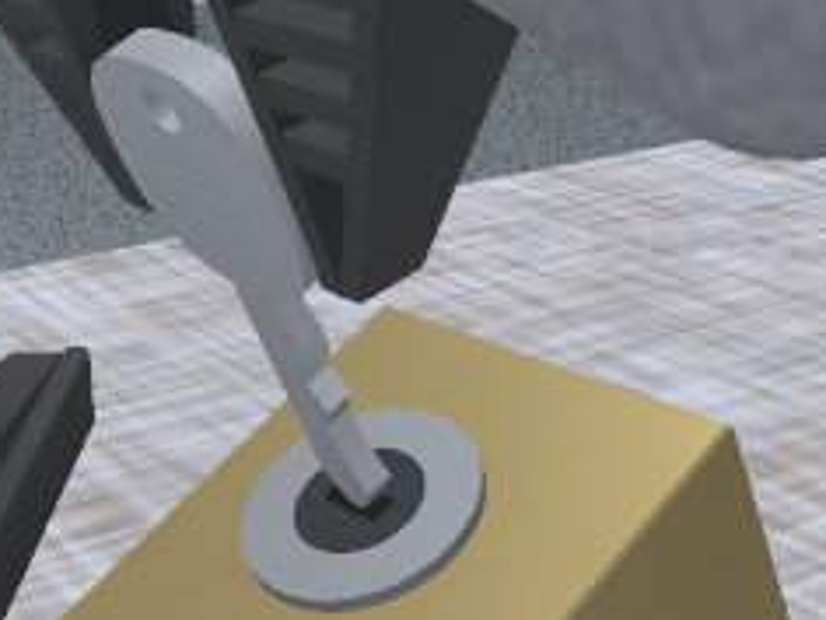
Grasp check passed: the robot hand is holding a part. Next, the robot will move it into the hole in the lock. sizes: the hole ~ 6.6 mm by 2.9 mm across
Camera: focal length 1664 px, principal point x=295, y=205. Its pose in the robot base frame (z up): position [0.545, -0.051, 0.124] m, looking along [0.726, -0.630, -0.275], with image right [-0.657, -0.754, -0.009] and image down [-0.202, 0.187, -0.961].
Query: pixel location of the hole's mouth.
x=359, y=499

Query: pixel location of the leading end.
x=367, y=495

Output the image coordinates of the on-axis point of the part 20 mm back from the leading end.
x=287, y=326

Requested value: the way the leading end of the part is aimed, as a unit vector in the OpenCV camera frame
[0.34, 0.77, 0.53]

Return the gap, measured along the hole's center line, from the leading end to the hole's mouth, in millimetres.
1.1 mm

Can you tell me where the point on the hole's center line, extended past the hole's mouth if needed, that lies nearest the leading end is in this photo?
x=354, y=490

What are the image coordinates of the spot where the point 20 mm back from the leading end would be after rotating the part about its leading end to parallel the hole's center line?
x=287, y=325

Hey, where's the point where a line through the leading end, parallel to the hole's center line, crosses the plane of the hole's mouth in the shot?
x=371, y=504

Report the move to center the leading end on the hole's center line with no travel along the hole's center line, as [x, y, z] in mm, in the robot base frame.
[1.5, 0.1, 0.0]

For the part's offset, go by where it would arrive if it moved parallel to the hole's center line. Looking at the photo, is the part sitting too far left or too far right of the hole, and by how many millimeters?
Too far right, 0.8 mm

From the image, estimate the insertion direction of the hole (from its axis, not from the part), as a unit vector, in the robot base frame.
[0.00, -0.45, -0.89]

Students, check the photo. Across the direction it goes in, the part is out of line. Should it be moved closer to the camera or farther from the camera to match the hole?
Farther

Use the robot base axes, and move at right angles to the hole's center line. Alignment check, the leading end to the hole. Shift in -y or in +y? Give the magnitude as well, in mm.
+y, 0.1 mm
